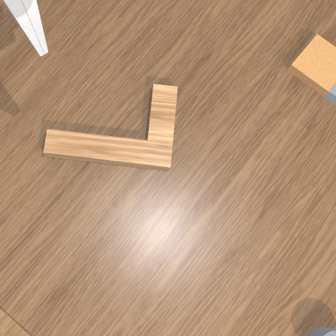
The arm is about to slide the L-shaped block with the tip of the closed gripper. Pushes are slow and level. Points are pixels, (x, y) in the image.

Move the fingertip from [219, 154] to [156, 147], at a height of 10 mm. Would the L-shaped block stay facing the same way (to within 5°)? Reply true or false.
true
